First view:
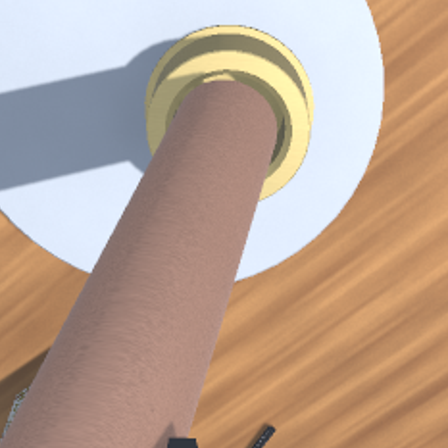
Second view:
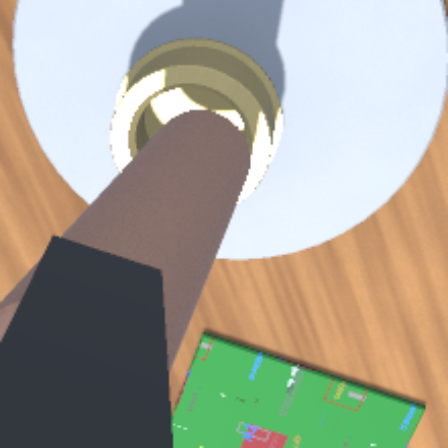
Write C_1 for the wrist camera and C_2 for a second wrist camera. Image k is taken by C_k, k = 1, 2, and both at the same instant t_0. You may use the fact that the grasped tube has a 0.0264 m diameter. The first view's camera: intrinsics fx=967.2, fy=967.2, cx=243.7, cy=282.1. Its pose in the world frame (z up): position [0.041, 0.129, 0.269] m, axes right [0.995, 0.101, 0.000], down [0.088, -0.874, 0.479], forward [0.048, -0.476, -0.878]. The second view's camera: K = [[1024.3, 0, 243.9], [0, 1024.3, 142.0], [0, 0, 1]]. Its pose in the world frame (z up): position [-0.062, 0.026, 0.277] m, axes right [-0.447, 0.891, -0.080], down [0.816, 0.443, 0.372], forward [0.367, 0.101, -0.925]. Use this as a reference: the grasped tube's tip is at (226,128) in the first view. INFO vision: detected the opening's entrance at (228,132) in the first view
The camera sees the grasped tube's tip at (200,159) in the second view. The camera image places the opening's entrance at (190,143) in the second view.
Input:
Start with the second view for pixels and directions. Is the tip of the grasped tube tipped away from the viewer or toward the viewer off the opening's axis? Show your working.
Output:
If it were straight, the grasped tube would be seen about 24° from end-on
It's seen about 15° from end-on
Its rear end leans 24 - 15 = 9° toward the viewer, so its tip points away from the viewer
So: Away
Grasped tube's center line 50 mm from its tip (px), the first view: (187,223)
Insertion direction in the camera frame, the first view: [0.00, -0.48, 0.88]
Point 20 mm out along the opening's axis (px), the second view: (179,172)
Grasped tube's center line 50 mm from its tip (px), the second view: (167,211)
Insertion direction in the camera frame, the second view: [0.08, -0.37, 0.92]
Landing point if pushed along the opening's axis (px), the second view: (204,147)
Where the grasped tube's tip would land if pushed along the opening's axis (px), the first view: (227,117)
